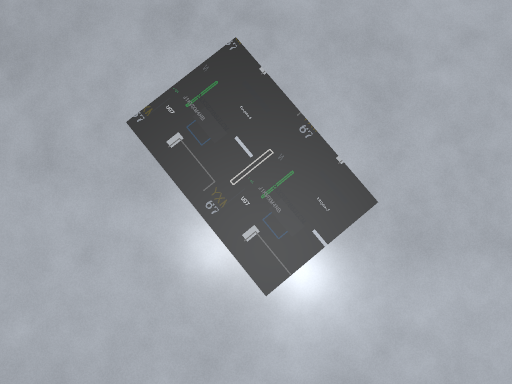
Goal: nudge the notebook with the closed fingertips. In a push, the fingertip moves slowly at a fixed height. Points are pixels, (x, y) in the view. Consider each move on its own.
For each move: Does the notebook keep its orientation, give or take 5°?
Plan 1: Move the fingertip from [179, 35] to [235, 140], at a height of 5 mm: Yes.
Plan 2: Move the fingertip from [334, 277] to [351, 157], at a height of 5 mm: No.
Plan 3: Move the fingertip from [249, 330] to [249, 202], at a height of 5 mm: No.
